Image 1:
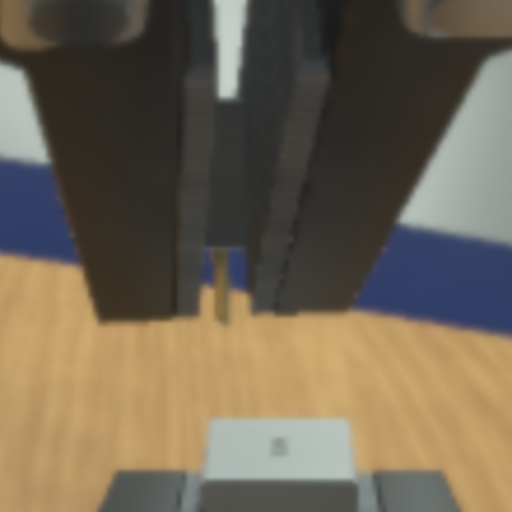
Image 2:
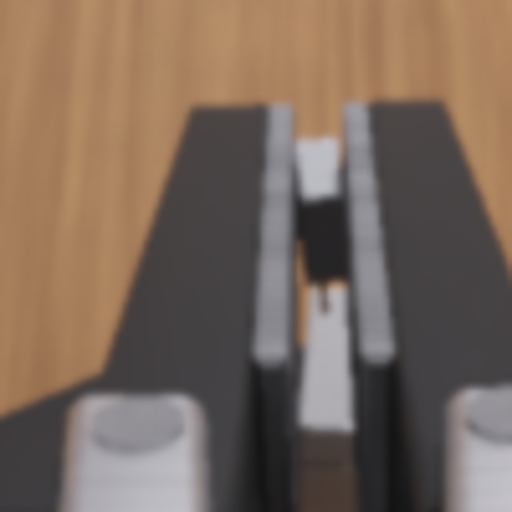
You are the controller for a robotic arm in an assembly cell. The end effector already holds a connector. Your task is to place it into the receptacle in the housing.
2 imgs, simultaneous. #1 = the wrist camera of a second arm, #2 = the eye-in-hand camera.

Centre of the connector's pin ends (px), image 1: (222, 322)
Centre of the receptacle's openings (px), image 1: (279, 446)
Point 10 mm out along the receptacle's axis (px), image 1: (279, 337)
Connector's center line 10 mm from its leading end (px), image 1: (218, 205)
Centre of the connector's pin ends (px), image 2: (322, 298)
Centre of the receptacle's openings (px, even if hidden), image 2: (371, 360)
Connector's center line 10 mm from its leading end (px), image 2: (320, 234)
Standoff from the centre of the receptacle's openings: 1.13 cm
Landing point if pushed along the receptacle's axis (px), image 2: (321, 356)
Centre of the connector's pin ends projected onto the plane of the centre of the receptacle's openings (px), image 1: (224, 446)

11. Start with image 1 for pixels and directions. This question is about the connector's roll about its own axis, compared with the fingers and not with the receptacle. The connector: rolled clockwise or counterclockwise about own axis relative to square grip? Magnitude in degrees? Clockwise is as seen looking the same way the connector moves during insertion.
Can't tell exactly from this view: somewhere between 4 degrees clockwise and 35 degrees counterclockwise. A closer look or another angle would help.

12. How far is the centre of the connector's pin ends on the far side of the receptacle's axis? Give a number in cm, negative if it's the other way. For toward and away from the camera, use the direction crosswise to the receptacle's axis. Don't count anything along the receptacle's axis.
0.02

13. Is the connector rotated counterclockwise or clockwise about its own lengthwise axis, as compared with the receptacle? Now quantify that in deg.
Unclear from this view: somewhere between 20 degrees clockwise and 20 degrees counterclockwise. A closer look or another angle would help.

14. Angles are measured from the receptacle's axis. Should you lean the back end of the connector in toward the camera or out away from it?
toward

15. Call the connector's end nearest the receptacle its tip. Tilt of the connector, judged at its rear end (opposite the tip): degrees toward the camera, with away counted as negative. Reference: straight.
-3°

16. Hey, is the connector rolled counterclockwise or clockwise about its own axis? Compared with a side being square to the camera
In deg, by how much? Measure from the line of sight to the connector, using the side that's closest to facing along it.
Can't tell exactly from this view: somewhere between 10 degrees clockwise and 46 degrees counterclockwise. A closer look or another angle would help.
